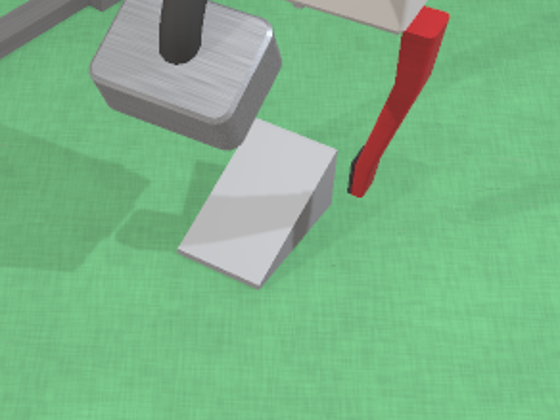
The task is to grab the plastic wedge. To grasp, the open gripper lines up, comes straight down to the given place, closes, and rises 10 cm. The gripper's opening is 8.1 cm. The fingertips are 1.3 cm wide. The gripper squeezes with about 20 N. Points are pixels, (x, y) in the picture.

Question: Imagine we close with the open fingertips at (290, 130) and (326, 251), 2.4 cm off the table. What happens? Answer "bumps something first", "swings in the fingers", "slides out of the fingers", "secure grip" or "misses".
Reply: slides out of the fingers
